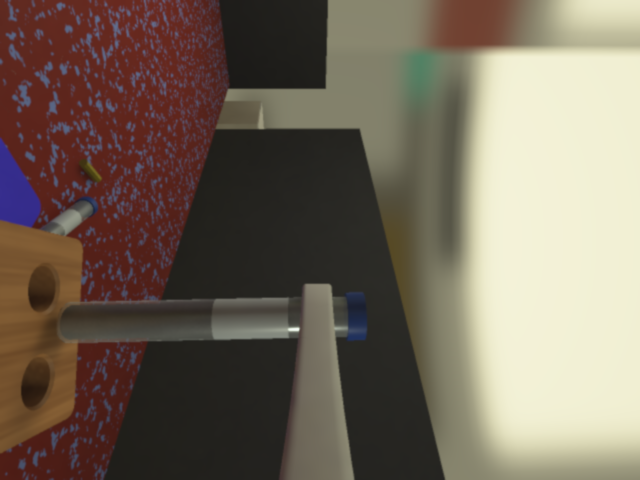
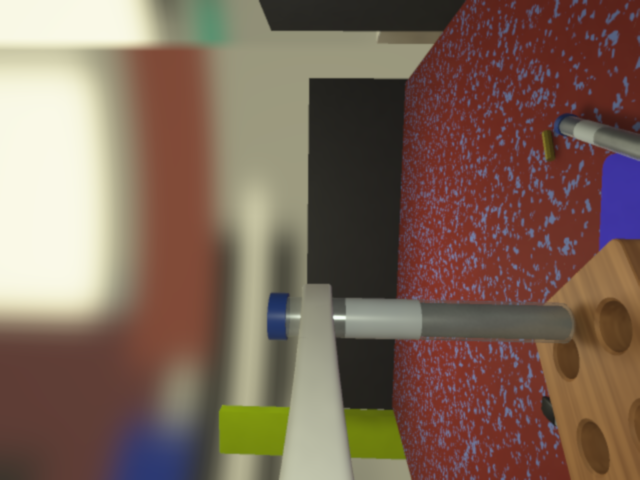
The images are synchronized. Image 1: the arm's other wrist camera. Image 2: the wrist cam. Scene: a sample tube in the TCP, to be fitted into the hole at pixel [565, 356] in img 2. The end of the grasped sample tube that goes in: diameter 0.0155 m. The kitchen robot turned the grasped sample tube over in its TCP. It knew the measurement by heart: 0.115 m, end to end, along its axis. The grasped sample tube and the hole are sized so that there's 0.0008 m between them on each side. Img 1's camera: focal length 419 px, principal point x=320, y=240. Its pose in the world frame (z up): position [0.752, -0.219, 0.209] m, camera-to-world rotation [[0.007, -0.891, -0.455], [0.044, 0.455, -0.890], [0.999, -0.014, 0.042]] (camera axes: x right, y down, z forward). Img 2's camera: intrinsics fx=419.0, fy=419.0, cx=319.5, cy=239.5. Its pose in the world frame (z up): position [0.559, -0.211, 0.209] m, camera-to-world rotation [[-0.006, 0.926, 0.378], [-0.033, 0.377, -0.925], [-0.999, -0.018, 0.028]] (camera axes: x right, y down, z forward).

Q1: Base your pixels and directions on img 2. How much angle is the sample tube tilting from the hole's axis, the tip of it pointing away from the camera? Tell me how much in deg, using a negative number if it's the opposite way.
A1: 0
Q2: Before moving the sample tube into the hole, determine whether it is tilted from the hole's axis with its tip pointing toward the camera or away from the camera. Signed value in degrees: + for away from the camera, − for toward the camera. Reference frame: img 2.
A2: 0
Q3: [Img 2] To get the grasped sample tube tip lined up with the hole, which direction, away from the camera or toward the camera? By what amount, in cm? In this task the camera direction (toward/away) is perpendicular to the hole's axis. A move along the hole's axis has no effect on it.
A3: away, 0.88 cm
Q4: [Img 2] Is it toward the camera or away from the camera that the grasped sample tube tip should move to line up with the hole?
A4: away
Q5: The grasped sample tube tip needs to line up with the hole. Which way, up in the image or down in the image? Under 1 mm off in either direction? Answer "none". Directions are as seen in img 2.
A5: down
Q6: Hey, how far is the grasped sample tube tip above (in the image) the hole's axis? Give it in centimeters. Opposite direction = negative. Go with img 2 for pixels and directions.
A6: 1.31
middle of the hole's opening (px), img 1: x=45, y=288
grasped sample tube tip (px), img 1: x=66, y=322
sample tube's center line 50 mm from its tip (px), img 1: x=197, y=319
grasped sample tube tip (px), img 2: x=565, y=322
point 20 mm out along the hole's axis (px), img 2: x=515, y=355
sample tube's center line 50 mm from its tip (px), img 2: x=436, y=319
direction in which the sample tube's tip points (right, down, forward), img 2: [1.00, 0.02, -0.03]
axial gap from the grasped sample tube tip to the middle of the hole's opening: 0.35 cm
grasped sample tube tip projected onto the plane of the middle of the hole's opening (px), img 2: x=574, y=323
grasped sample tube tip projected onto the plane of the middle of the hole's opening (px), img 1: x=57, y=322
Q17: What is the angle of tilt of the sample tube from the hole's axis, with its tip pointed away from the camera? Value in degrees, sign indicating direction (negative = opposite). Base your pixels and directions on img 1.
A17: 0
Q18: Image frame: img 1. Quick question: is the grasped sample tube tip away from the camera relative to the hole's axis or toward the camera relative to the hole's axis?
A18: away
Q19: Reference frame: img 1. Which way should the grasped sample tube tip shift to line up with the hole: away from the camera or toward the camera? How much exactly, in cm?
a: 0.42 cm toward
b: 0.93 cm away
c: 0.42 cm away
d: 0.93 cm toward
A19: d
